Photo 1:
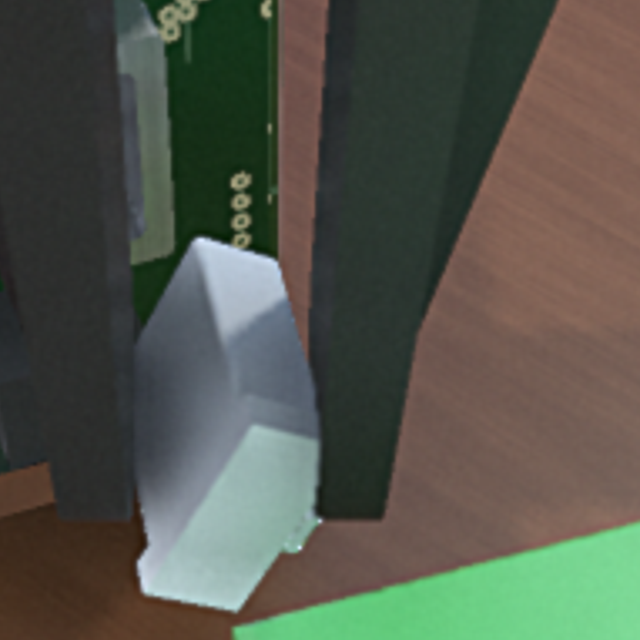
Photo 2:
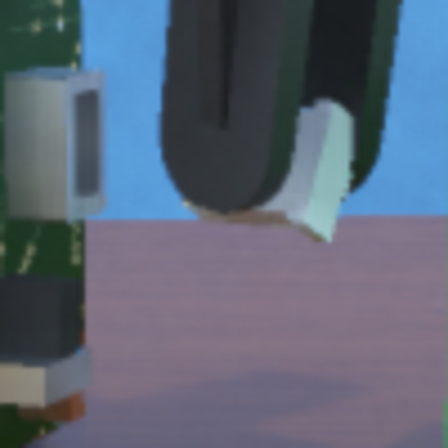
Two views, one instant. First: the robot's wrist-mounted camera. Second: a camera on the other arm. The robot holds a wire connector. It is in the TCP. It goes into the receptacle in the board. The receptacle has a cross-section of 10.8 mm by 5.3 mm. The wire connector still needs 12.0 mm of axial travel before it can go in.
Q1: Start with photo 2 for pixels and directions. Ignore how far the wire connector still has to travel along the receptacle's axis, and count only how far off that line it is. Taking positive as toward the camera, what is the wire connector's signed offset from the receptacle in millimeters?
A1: -2 mm

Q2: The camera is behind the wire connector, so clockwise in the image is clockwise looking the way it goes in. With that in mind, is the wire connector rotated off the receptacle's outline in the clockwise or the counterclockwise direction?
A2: It's rotated off in the clockwise direction.

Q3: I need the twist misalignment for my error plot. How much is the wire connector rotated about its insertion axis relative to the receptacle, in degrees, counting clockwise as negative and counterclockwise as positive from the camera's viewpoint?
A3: -29°

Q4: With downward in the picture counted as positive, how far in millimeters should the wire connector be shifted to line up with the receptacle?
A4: -1 mm

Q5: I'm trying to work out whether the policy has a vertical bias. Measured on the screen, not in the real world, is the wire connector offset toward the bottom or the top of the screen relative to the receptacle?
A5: Bottom

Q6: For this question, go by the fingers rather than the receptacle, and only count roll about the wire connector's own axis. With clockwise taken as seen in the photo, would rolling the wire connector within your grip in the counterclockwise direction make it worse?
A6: No

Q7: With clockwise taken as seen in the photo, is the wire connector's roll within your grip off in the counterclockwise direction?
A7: No

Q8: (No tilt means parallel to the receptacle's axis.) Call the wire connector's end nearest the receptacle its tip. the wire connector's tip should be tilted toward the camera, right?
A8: yes

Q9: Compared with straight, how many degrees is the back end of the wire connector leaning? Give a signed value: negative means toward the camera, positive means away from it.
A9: -9°
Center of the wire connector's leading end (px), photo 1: (192, 323)
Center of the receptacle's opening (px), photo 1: (95, 168)
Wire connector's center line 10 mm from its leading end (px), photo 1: (228, 461)
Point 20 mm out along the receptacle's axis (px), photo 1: (215, 419)
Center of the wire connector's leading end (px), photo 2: (204, 162)
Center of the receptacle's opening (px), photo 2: (86, 145)
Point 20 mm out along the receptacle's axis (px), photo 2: (275, 156)
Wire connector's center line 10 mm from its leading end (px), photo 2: (293, 169)
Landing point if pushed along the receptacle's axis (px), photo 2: (93, 155)
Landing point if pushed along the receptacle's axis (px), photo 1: (123, 180)

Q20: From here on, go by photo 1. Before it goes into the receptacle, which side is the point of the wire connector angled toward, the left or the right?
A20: It's angled toward the right.
